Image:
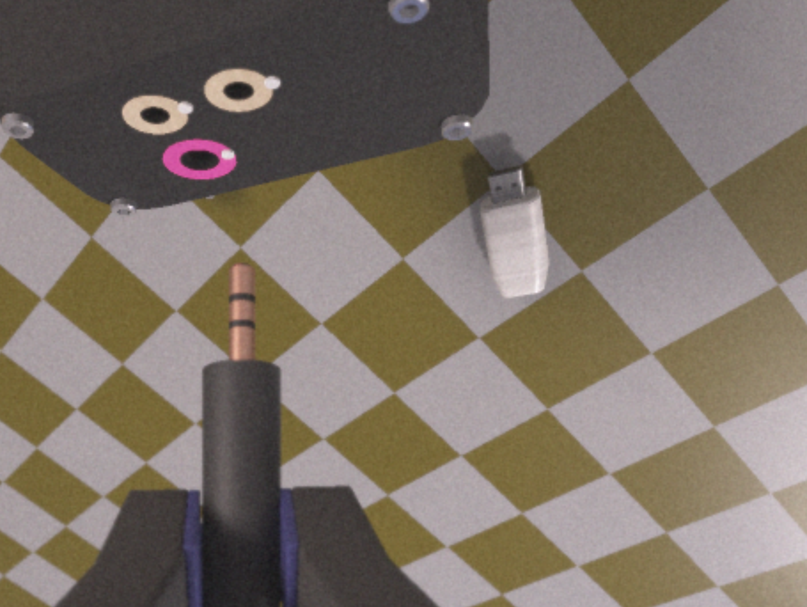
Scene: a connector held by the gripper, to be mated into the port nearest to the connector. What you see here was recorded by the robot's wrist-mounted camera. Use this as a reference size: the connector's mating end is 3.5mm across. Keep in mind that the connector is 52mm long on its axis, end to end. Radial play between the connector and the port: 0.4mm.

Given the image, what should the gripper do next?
It's lined up and straight, so guide it straight in.
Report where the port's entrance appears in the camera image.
(238, 90)
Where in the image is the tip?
(241, 266)
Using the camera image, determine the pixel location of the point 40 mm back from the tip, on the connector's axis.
(241, 567)
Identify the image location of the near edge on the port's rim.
(238, 81)
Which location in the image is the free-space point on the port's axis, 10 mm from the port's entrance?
(238, 163)
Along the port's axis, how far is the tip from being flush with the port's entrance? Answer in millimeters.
24.1 mm
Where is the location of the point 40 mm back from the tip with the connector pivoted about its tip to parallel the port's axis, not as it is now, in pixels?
(241, 567)
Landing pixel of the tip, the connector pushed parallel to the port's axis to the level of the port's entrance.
(242, 91)
